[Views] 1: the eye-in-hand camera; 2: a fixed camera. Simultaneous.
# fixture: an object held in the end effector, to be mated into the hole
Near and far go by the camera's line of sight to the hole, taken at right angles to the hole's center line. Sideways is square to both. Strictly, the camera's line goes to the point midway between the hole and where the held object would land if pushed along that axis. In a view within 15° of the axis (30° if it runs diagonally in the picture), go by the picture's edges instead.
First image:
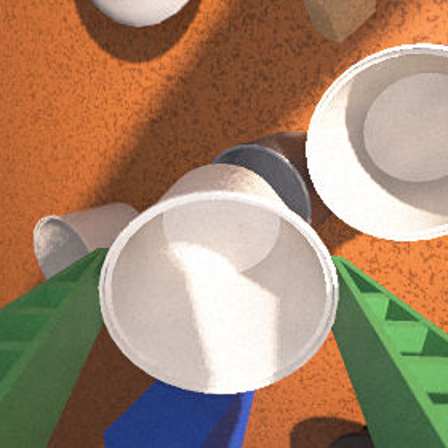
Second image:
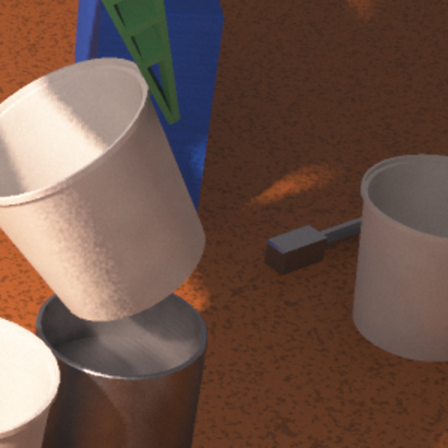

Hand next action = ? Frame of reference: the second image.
Swing the object's back end 30° to the right and 8° further from the camera, pivoting on its leading end. Move the object 1.3 mm to the left. Then slide it straight in.
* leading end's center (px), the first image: (221, 223)
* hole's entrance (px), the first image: (251, 206)
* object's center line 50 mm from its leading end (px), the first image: (218, 293)
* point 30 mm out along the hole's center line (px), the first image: (214, 228)
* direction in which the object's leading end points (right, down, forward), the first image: [0.01, -0.38, 0.93]
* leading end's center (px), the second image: (132, 264)
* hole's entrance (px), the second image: (121, 325)
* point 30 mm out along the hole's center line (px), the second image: (130, 245)
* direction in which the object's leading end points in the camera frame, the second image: [0.48, 0.69, 0.55]
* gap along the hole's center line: 22.6 mm
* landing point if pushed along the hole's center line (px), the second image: (125, 324)
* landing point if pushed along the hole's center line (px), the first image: (248, 206)

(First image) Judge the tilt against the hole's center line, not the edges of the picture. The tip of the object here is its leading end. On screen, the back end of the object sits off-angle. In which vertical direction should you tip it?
Up

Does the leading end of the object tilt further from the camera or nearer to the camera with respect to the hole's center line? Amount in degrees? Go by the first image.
further, 25°

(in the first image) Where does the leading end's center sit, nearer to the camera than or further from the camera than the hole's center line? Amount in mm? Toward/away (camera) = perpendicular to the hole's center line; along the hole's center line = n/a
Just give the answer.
further, 1.4 mm
